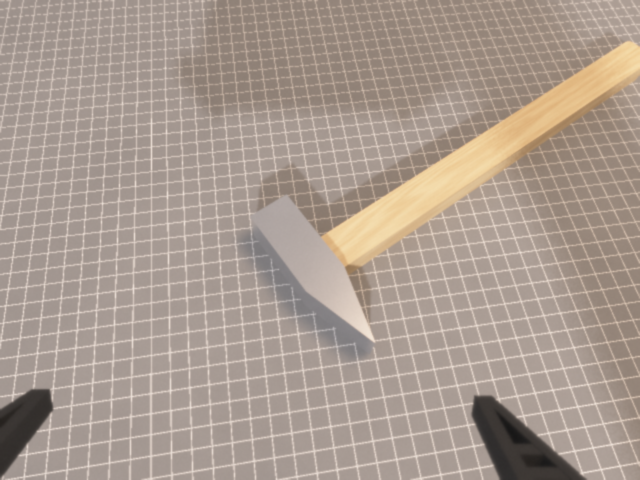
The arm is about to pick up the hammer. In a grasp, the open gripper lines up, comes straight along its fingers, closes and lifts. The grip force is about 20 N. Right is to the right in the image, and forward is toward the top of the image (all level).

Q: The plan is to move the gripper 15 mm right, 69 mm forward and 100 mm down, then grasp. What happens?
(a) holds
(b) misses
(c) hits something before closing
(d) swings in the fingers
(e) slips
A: a

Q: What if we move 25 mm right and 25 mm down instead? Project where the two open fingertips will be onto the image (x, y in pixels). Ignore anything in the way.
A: [191, 412] and [535, 417]

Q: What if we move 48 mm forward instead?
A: [97, 209] and [447, 216]

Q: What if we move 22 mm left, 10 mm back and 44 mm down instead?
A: [41, 455] and [357, 459]
